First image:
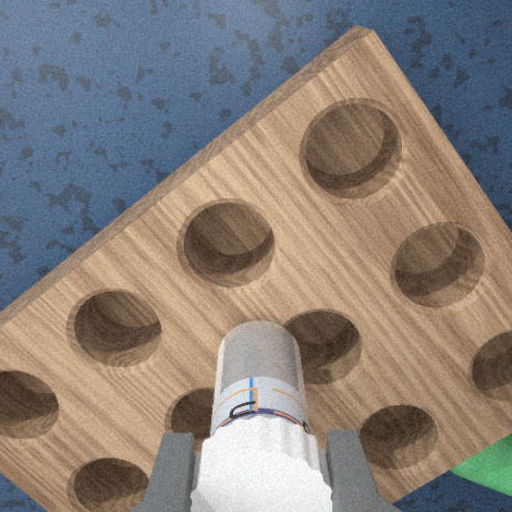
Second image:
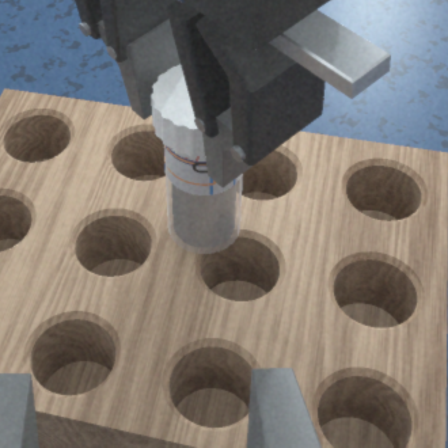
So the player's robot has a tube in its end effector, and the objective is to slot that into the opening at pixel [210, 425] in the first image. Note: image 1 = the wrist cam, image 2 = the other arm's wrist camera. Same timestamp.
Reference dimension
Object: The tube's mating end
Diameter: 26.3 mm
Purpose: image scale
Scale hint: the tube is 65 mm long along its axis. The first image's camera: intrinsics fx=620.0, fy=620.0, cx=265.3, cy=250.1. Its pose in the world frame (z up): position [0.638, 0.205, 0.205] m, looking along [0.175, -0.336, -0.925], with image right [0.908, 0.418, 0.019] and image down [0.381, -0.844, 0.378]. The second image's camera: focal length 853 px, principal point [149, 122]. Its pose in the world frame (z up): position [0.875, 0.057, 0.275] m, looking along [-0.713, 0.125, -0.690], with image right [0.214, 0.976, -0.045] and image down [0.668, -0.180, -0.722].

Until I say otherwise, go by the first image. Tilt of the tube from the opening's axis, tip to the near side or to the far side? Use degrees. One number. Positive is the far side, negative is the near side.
0

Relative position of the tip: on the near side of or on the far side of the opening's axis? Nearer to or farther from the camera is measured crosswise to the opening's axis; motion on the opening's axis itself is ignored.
near side
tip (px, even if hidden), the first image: [259, 354]
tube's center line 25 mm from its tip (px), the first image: [259, 401]
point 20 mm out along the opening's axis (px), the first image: [207, 466]
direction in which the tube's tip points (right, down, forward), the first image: [-0.02, -0.38, 0.93]
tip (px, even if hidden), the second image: [203, 226]
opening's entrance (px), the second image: [112, 241]
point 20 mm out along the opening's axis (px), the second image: [108, 205]
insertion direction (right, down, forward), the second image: [0.04, 0.72, 0.69]
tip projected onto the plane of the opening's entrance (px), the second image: [203, 229]
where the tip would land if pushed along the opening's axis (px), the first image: [259, 352]
